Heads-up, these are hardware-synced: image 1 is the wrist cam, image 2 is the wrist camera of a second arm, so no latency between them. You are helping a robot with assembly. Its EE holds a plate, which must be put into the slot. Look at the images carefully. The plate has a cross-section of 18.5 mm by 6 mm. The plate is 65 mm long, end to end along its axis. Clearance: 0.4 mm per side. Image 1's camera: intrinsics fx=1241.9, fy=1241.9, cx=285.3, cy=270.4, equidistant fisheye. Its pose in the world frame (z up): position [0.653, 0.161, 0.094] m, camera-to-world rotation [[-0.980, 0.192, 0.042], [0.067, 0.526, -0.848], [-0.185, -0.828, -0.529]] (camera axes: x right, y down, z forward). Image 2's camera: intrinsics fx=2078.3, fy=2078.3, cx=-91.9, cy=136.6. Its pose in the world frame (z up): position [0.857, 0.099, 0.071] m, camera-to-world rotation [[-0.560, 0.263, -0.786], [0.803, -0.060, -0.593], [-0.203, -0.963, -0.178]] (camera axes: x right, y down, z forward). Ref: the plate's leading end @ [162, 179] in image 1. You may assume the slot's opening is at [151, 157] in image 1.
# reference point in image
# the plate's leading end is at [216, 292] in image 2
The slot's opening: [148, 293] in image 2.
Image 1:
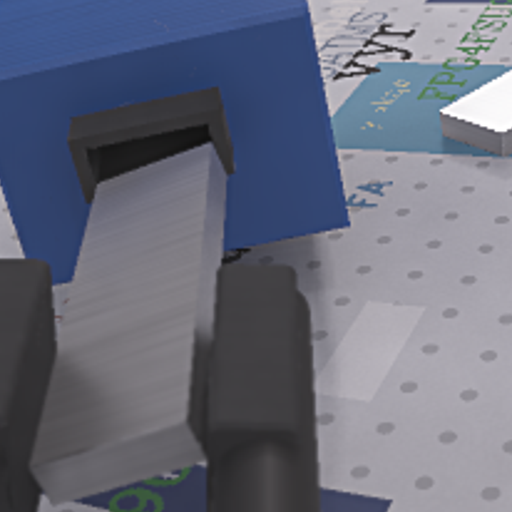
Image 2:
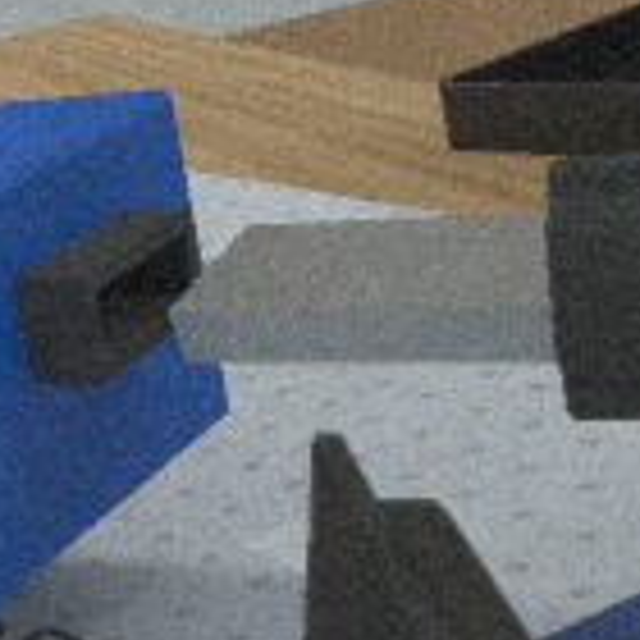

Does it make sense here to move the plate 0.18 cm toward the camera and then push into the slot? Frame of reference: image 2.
Not yet. Tilt the plate's rear end 3 degrees away from the camera, pivoting on its tip. Turn it 10 degrees clockwise, as seen from its rear end. Then make that move, and slide it straight in.
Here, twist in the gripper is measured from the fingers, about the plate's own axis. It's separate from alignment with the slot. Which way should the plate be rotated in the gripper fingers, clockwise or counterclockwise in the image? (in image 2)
Clockwise
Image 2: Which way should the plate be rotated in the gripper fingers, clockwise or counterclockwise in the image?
Clockwise
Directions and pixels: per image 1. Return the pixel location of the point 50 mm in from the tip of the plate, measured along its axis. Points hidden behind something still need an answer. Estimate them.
[130, 378]
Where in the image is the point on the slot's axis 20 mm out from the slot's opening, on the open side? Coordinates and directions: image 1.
[147, 221]
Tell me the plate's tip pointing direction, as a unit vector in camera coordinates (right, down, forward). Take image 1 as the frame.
[-0.01, -0.52, 0.86]
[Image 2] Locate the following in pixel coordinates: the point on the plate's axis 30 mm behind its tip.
[493, 286]
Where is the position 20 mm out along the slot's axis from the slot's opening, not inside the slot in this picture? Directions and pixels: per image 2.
[325, 290]
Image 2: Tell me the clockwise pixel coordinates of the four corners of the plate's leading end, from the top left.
[247, 224], [262, 274], [183, 363], [166, 311]
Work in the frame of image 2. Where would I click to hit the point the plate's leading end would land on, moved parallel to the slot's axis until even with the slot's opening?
[157, 293]
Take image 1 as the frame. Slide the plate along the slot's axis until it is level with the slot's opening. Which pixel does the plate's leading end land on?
[163, 158]
